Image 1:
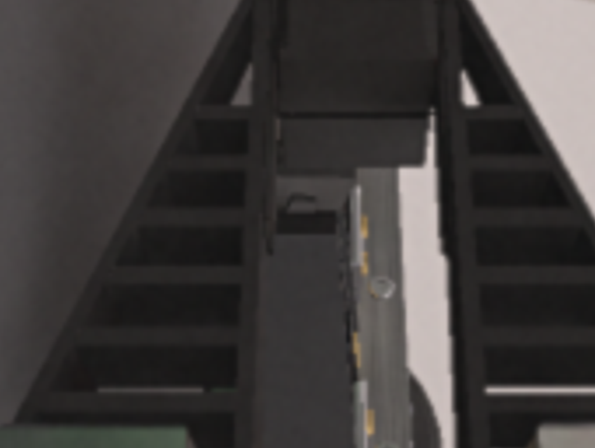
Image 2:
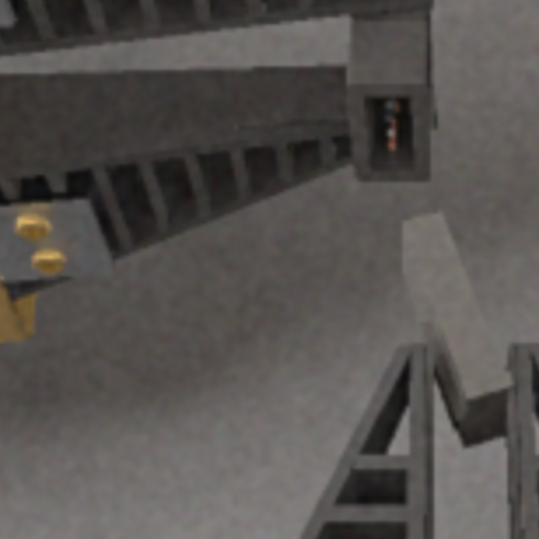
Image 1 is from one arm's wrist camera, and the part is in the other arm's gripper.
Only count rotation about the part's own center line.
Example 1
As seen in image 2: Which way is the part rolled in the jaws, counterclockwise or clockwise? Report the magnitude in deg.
1° clockwise
